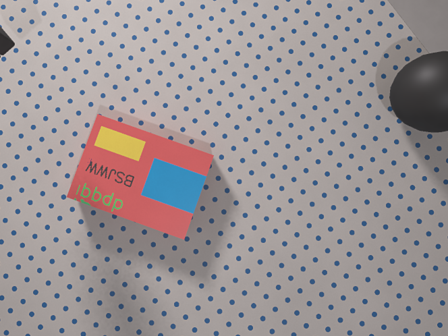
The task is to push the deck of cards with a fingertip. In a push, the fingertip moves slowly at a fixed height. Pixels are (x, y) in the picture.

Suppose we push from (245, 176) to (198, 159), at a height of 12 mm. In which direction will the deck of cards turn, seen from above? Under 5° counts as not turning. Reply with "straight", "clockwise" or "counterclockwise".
counterclockwise
